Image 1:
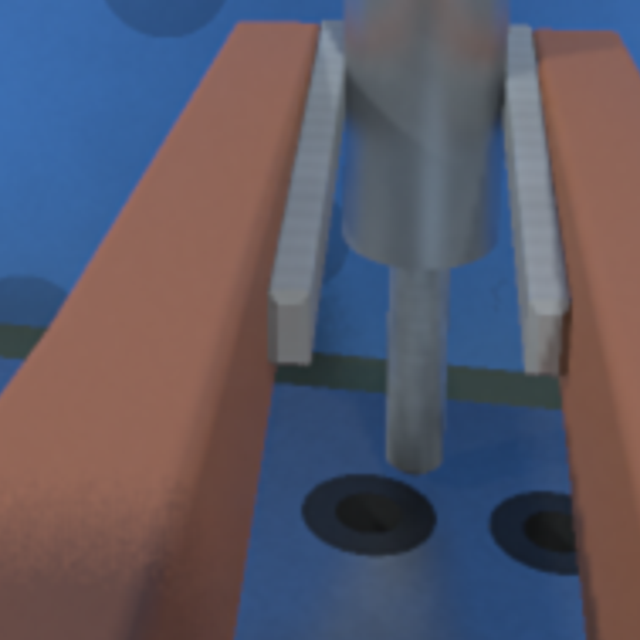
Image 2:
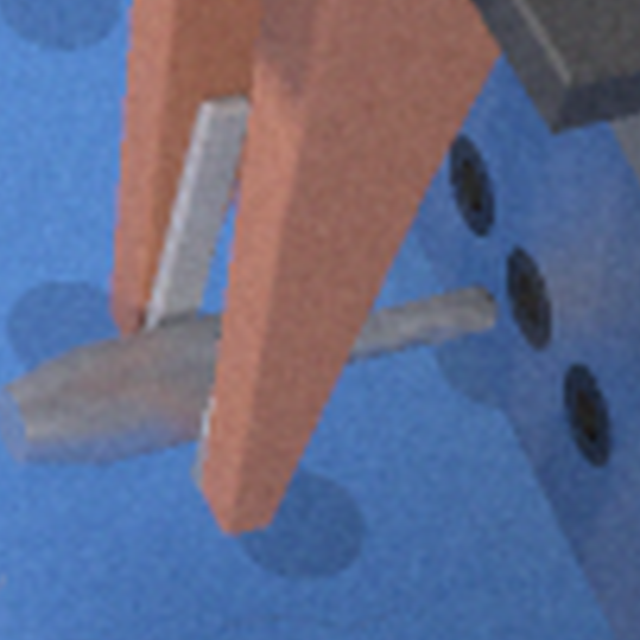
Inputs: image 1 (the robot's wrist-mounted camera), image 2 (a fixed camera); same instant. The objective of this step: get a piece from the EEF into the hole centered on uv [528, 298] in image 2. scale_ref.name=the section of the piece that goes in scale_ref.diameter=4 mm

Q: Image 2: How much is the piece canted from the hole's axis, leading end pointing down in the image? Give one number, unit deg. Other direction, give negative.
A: -2
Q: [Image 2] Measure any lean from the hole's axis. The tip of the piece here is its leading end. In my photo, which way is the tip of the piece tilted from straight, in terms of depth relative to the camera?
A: Away from the camera
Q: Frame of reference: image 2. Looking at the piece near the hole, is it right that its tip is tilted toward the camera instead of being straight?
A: No
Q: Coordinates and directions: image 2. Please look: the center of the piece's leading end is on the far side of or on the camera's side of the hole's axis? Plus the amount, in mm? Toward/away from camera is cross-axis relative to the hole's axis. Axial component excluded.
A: far side, 5.0 mm
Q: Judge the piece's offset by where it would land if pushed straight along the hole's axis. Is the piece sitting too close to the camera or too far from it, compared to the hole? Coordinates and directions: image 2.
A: Too far
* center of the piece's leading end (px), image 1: [414, 462]
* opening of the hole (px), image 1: [368, 513]
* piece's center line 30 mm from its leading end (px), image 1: [425, 61]
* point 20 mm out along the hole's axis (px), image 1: [391, 246]
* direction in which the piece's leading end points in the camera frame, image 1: [0.00, 0.94, 0.35]
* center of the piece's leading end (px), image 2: [490, 304]
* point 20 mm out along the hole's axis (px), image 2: [314, 345]
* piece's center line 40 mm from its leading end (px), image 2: [74, 409]
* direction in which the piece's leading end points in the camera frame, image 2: [0.95, -0.20, 0.25]
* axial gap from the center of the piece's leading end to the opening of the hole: 1.6 mm
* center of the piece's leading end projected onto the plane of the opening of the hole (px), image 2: [507, 301]
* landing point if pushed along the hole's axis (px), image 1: [412, 482]
